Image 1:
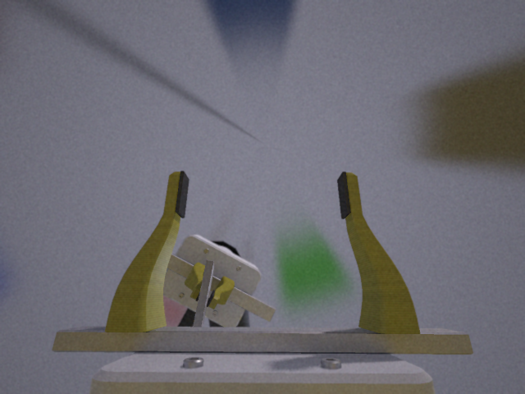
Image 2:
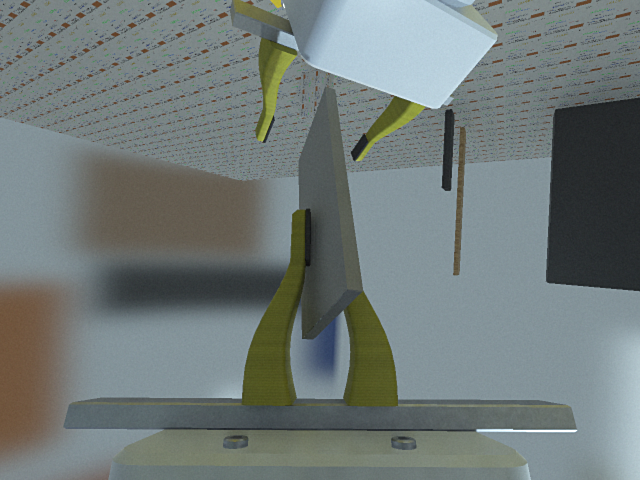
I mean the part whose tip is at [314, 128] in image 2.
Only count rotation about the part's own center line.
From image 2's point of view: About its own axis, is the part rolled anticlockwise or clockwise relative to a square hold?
Clockwise
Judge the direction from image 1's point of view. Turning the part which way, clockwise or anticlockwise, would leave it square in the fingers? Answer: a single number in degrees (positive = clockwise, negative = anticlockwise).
18
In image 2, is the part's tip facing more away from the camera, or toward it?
Away
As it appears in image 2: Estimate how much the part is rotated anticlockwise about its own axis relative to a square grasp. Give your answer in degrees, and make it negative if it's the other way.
-18
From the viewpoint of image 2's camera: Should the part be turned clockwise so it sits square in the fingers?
No
